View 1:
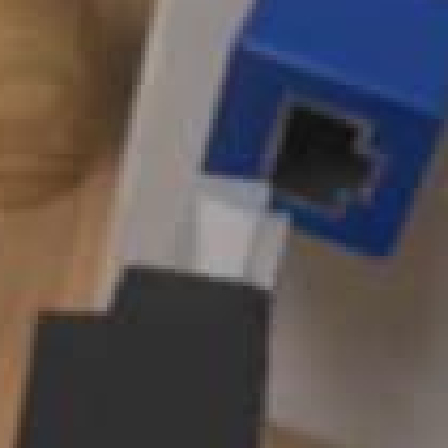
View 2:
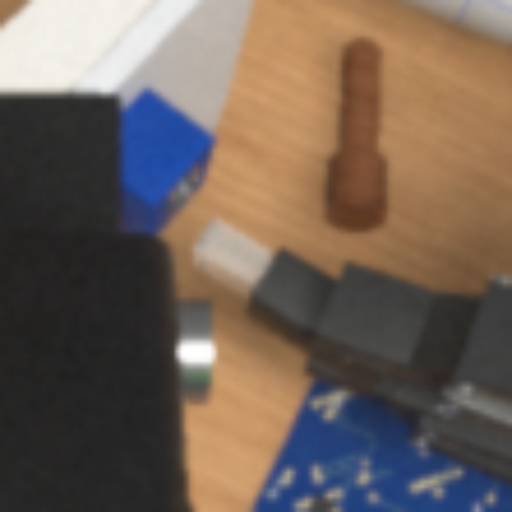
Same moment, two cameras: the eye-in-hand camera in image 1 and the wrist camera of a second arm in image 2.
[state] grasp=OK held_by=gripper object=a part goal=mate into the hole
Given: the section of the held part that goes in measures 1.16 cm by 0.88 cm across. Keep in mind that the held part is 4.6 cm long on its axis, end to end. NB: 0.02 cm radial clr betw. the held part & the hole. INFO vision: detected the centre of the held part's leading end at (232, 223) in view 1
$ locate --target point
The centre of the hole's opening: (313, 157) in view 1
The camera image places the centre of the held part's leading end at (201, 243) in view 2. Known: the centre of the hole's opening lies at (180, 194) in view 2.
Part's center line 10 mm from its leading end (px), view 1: (209, 298)
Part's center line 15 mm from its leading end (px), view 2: (263, 281)
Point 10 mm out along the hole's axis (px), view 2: (218, 223)
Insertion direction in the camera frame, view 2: [-0.77, -0.57, 0.30]
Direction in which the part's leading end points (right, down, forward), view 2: [-0.82, -0.49, 0.30]
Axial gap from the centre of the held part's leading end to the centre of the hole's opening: 10 mm
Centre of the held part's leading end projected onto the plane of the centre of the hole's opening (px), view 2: (164, 215)
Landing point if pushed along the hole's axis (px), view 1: (261, 156)
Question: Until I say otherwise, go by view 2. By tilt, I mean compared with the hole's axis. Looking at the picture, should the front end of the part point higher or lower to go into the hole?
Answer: higher
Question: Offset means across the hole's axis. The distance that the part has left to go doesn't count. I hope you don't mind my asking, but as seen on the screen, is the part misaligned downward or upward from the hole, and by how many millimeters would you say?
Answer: Downward, 5 mm
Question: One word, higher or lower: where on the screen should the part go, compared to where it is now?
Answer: higher
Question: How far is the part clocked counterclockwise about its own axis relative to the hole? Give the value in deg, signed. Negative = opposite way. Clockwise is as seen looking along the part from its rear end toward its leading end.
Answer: 10.9
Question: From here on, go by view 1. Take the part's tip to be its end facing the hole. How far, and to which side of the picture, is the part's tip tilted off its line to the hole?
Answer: 4.4° to the left
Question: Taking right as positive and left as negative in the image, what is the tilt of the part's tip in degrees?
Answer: -4.4°
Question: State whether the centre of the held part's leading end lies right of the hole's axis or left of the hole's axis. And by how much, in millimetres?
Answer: 5 mm left
